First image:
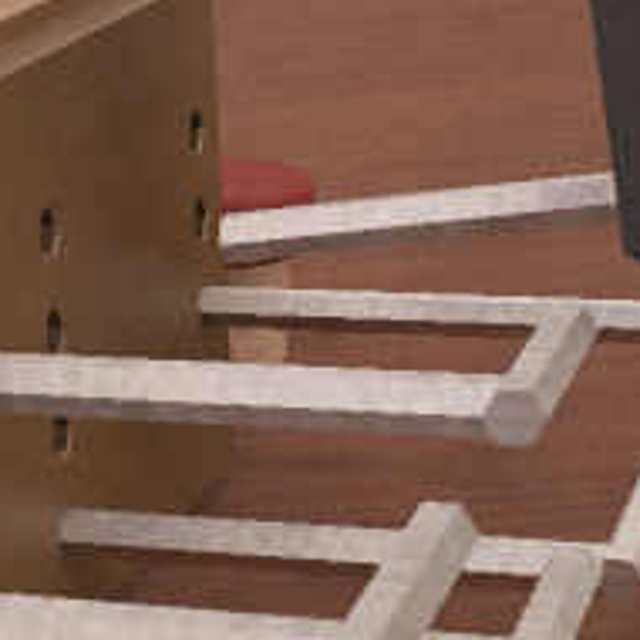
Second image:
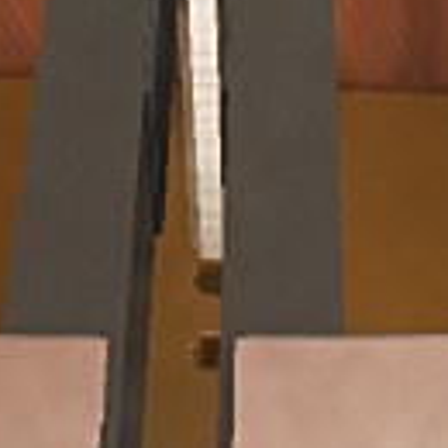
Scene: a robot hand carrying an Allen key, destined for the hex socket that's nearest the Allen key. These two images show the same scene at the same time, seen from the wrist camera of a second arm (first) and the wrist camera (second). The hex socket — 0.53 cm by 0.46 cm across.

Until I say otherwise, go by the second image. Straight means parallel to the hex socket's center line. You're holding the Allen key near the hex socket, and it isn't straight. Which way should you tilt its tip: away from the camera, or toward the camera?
toward
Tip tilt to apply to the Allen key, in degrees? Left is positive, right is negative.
+3°
